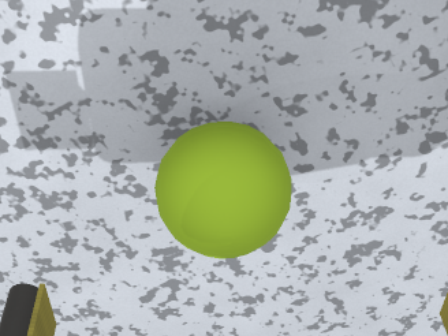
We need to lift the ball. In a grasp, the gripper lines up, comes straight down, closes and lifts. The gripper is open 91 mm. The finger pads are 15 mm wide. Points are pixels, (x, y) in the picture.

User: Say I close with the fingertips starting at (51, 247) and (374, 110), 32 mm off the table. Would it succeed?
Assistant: No.
